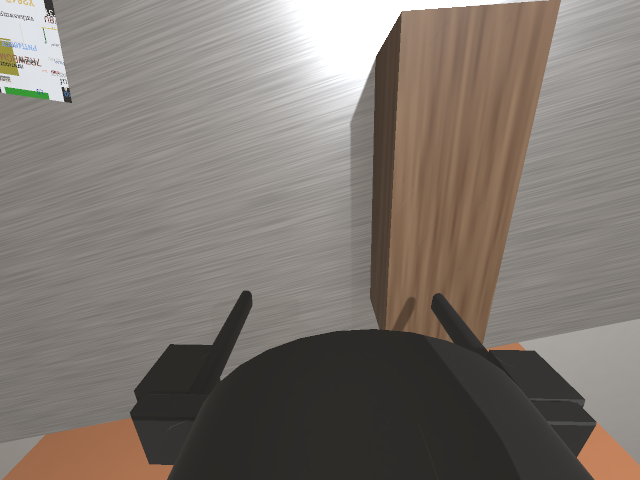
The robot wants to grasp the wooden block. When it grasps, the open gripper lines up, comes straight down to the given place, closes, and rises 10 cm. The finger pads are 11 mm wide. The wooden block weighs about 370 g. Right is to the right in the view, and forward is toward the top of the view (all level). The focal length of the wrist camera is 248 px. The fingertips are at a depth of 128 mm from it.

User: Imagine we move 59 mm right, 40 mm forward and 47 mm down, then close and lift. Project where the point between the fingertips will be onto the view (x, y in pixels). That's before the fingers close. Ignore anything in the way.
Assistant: [431, 203]

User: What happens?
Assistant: It's held firmly, and lifts cleanly.
